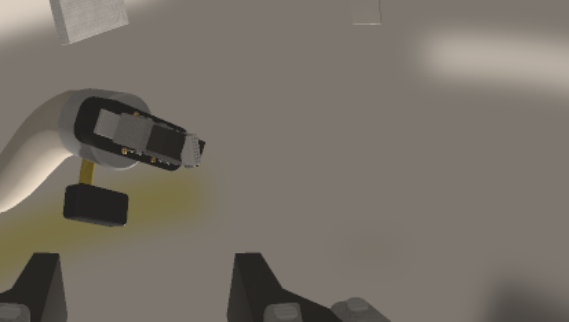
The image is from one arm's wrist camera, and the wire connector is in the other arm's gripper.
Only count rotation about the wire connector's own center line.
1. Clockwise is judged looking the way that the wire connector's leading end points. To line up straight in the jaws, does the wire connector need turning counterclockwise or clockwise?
Counterclockwise
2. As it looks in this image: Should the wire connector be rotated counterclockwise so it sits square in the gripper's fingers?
No
